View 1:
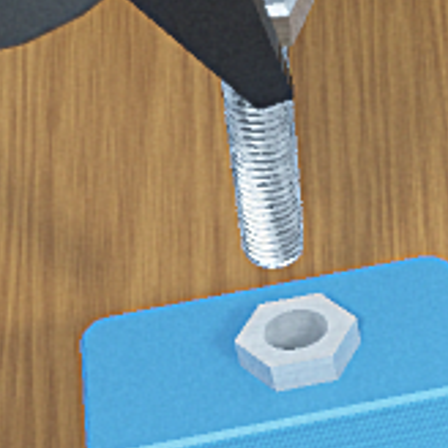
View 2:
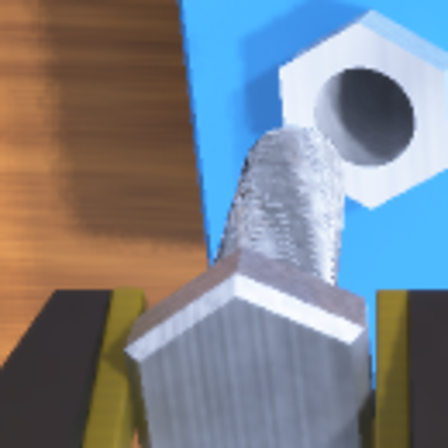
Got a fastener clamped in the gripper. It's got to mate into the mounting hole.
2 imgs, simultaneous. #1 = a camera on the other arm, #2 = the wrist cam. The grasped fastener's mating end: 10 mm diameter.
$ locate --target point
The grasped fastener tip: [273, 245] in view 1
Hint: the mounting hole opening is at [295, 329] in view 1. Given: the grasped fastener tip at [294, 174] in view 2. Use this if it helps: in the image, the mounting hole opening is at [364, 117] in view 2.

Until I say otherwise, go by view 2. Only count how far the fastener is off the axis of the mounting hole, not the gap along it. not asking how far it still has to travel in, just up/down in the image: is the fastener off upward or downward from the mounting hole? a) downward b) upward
a
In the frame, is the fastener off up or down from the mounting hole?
down
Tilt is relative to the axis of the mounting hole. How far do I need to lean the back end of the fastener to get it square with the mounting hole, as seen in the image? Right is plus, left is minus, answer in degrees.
-15°
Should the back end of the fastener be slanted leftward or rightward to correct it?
It should be slanted leftward.
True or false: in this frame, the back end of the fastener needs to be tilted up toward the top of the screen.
False
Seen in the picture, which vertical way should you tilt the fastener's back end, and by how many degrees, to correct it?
Down, 6°
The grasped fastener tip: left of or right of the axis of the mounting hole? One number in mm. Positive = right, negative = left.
-2.7
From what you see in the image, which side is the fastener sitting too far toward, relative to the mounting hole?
The left
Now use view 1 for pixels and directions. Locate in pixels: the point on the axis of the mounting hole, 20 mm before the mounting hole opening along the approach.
[272, 226]
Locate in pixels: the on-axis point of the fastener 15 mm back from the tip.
[266, 179]
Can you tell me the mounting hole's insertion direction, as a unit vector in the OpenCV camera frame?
[0.10, 0.68, 0.73]
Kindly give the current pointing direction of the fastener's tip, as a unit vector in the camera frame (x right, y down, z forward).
[-0.03, 0.48, 0.88]
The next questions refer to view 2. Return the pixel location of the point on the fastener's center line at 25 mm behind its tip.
[278, 260]
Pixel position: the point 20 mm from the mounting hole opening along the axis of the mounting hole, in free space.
[304, 190]
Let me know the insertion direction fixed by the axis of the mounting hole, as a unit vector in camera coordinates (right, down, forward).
[0.25, -0.39, 0.88]
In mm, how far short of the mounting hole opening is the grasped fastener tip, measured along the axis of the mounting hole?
14.7 mm
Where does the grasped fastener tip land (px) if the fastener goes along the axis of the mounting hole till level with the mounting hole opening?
[338, 122]
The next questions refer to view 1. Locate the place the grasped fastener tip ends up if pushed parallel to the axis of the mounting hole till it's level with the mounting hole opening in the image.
[289, 320]
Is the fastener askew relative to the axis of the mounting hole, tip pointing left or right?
Left
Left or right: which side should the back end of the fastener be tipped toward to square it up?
Left
